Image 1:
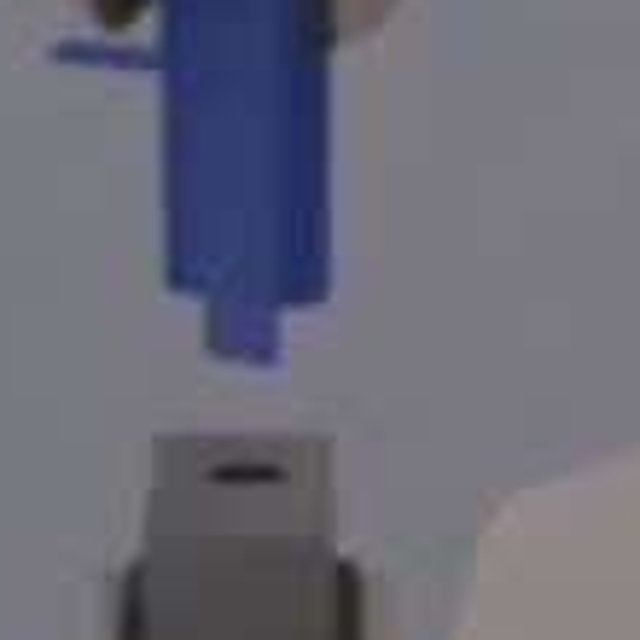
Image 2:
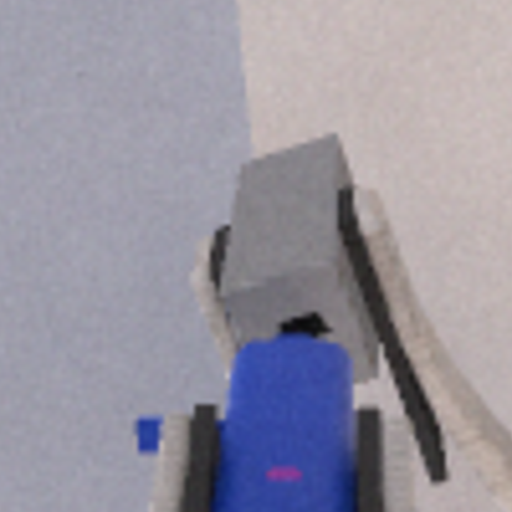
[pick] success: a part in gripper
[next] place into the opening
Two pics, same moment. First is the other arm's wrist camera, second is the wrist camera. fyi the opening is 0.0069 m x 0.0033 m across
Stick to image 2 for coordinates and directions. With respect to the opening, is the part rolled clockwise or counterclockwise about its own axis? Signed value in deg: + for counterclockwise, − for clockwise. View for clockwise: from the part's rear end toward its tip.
-19
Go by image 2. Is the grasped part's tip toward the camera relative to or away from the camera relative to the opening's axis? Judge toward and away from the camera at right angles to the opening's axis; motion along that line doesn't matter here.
Toward
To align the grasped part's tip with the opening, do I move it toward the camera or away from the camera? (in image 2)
Away
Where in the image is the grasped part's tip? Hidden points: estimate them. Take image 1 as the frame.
[247, 355]
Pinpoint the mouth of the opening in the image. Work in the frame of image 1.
[247, 474]
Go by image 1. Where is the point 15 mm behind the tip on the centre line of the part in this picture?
[245, 186]
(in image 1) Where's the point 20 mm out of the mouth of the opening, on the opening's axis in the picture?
[245, 255]
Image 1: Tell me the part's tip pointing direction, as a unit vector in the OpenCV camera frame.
[0.00, 0.95, 0.30]
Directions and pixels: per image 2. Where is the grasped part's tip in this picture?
[294, 347]
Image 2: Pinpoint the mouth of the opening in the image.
[301, 328]
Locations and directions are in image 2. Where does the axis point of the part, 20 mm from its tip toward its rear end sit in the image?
[289, 419]
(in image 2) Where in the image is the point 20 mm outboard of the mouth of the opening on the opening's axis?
[298, 395]
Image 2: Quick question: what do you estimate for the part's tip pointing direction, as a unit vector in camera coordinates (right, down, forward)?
[0.02, -0.21, 0.98]
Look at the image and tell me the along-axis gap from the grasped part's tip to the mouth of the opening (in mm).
10.1 mm
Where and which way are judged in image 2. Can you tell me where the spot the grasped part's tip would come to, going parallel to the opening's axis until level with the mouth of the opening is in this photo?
[296, 315]
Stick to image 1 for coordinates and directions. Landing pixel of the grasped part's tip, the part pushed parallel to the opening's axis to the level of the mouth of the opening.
[248, 462]
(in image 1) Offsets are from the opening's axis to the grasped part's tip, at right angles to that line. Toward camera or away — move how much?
2.0 mm toward the camera.
